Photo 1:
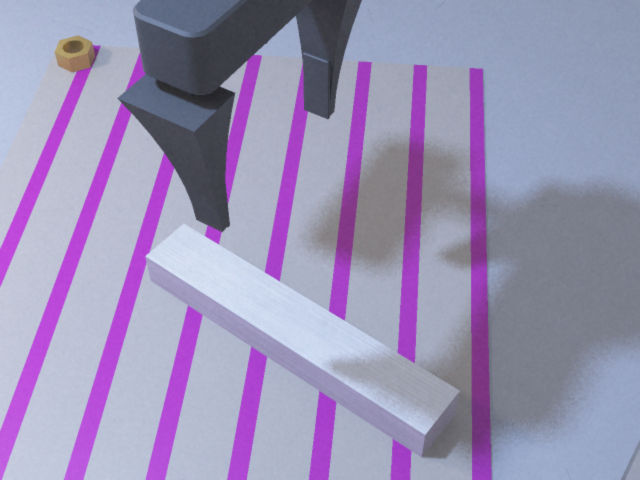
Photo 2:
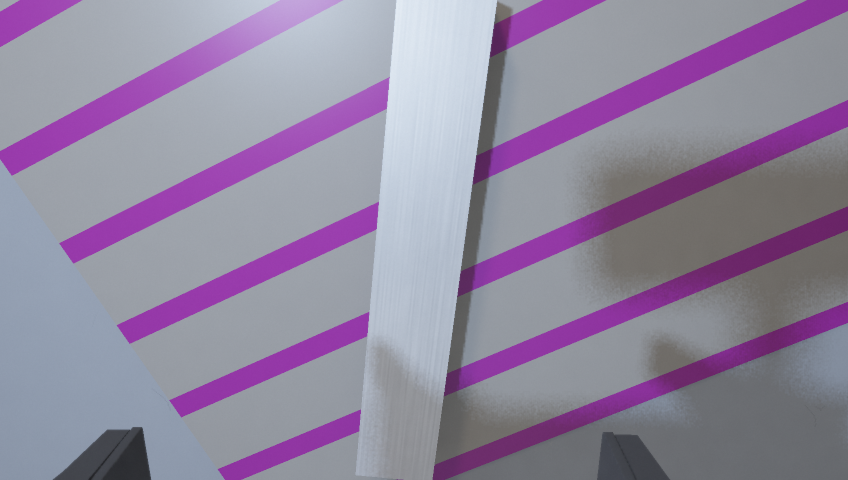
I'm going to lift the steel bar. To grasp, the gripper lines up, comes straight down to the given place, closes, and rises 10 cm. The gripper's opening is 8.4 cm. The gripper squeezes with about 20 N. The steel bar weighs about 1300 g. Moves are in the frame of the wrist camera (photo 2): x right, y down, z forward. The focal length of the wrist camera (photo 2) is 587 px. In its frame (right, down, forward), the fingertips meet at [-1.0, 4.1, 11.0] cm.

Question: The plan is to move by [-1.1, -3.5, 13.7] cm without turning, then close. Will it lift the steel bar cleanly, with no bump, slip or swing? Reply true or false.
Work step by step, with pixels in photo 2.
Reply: Open fingertips: [276, 255] and [475, 256]
Their height above the table: 0.6 cm
Way in: clear.
The fingers overlap it by 1.8 cm from their tips.
Width at the pads: 3.4 cm
Once gripped, the pads press on it head-on.
Weight: about 1300 g
Center of mass: [417, 255], 0.2 cm horizontally from the middle of where it's gripped
The pads can hold that.
Answer: true
